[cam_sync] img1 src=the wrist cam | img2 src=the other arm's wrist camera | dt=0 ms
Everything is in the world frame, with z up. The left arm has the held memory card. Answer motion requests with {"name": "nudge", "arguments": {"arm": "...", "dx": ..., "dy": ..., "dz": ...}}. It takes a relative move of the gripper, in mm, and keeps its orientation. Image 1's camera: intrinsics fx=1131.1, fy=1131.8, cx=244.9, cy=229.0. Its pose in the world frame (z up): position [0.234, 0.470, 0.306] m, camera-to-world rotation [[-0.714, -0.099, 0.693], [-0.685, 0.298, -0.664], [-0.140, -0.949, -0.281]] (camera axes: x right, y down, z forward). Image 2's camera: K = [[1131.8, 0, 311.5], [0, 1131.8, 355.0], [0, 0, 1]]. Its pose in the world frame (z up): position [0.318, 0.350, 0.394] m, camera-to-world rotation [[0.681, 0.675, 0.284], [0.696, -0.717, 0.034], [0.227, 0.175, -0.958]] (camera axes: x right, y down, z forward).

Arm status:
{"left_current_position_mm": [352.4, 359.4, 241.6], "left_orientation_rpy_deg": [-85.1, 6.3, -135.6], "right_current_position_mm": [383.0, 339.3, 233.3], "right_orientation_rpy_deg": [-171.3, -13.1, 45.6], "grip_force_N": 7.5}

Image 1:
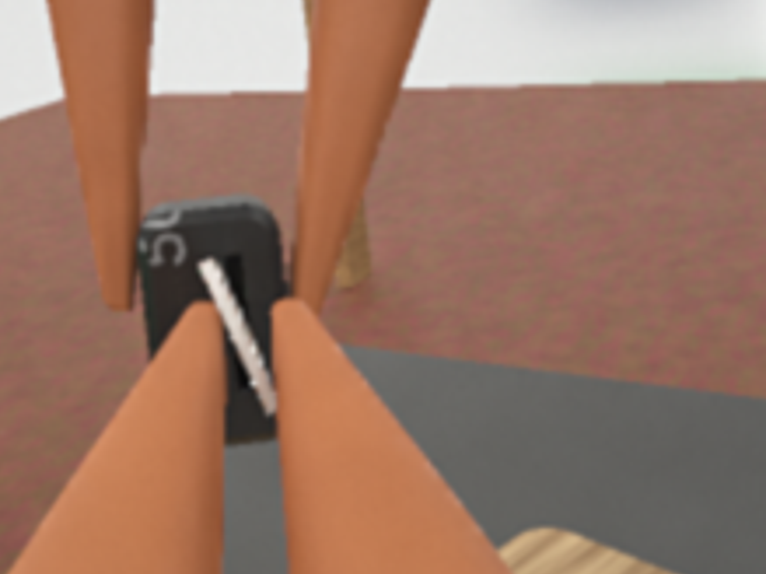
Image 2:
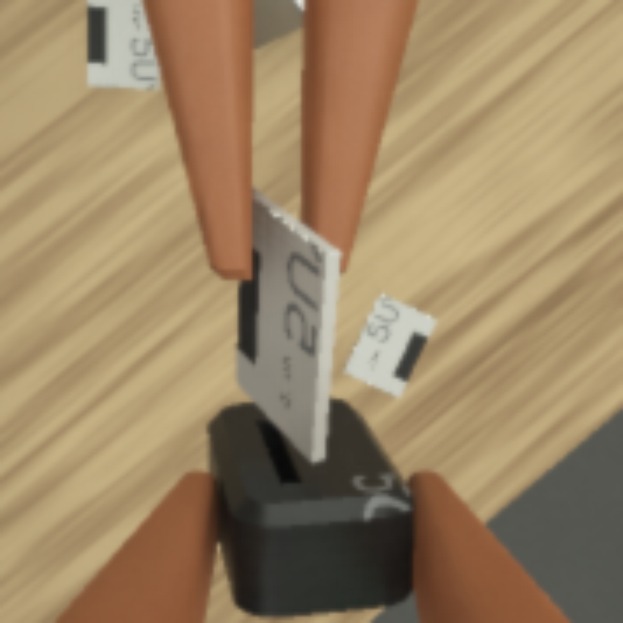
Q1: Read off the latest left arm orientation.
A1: [-85.1, 6.3, -135.6]

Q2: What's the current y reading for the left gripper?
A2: 359.4
